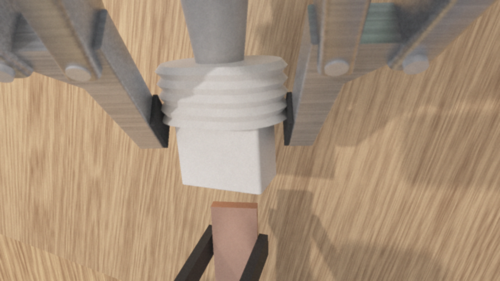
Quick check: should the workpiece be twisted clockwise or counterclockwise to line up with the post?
counterclockwise
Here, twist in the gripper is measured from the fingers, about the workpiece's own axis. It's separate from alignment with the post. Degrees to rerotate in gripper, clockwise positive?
-21.8°
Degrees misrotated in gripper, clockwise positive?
+21.8°
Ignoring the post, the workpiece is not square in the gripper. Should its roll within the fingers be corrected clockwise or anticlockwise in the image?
Anticlockwise
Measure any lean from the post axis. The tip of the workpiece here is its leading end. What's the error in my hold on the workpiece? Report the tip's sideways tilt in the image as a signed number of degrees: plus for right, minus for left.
2.1°
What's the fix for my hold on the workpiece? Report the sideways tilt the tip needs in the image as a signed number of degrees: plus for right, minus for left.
-2.1°
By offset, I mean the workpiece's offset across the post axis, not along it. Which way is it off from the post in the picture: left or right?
Left
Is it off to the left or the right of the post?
left
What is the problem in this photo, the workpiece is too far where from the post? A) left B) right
A
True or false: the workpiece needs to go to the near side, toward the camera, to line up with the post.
False
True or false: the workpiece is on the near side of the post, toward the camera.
True
